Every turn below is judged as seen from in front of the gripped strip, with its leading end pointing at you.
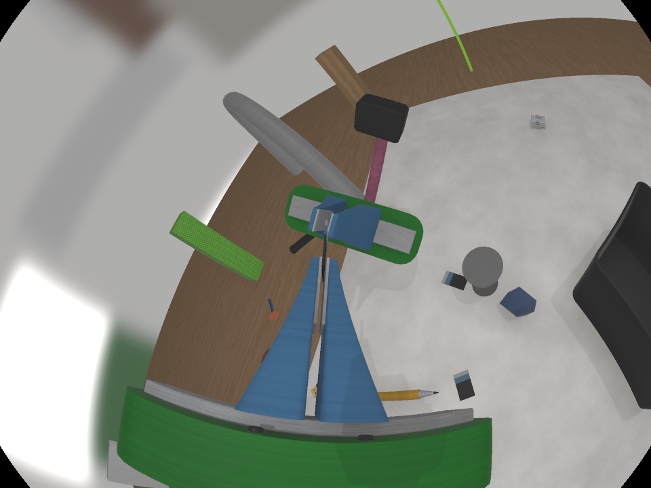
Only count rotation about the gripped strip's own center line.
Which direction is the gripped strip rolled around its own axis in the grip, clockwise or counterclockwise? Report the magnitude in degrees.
clockwise, 6 degrees
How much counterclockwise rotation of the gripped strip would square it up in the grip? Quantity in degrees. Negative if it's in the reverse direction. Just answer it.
6
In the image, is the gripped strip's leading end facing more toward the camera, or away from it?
away
